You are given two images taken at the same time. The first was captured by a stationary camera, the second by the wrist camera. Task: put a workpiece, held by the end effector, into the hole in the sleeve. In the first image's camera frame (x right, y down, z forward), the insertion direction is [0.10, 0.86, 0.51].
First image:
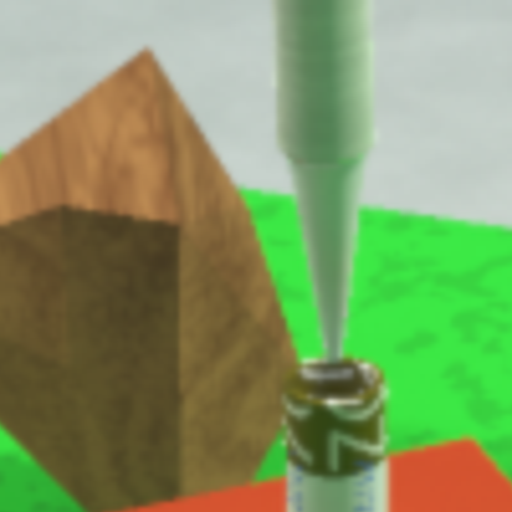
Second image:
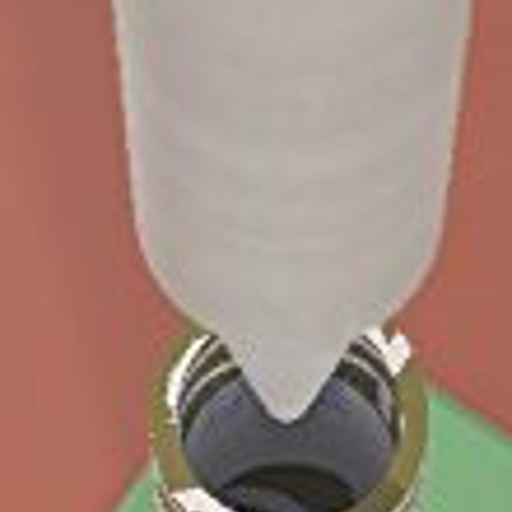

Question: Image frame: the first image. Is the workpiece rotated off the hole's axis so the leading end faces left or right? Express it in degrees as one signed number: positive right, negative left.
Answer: 1
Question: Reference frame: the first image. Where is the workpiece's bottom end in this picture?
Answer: [334, 358]
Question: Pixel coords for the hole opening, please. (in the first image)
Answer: [334, 379]
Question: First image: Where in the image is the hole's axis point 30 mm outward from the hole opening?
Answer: [329, 183]
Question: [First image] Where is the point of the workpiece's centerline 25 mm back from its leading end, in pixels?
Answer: [328, 195]
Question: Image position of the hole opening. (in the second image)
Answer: [288, 415]
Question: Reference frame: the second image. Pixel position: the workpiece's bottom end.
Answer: [286, 398]
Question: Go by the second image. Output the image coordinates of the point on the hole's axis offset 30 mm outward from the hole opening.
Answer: [289, 236]
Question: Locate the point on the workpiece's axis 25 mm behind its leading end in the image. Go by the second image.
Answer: [288, 254]
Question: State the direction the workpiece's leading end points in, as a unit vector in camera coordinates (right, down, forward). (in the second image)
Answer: [-0.01, 0.37, 0.93]
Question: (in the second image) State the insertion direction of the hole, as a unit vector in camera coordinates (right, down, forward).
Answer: [0.00, 0.38, 0.92]
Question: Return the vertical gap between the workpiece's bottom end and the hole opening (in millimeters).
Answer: 3
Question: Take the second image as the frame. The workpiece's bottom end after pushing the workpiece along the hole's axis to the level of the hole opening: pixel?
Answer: [286, 416]
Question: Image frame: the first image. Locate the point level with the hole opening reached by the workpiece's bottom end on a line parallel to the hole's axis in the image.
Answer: [334, 379]
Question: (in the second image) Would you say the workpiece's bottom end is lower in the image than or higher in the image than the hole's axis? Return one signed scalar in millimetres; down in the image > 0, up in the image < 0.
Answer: 0
